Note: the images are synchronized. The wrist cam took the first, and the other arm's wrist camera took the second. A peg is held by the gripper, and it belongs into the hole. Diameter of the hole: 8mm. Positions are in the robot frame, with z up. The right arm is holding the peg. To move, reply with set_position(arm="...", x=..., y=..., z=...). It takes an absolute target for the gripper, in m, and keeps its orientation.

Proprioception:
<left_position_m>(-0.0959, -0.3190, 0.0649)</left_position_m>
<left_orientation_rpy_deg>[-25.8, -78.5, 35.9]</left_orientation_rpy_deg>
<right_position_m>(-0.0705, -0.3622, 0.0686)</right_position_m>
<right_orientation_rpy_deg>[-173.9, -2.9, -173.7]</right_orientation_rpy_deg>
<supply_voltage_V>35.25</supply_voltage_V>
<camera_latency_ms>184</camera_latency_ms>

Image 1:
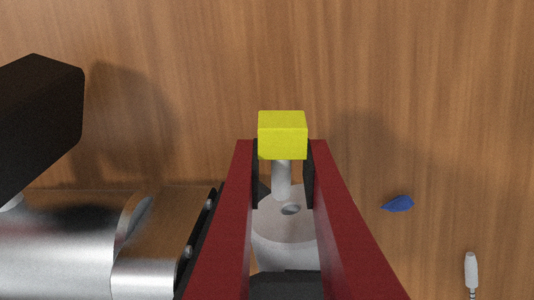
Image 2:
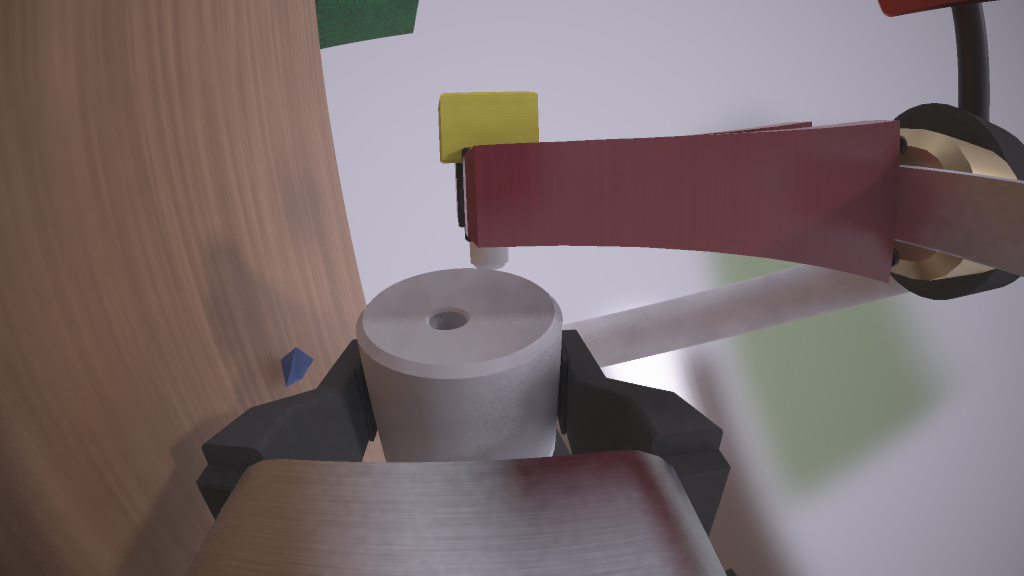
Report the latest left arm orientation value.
[-25.8, -78.5, 35.9]
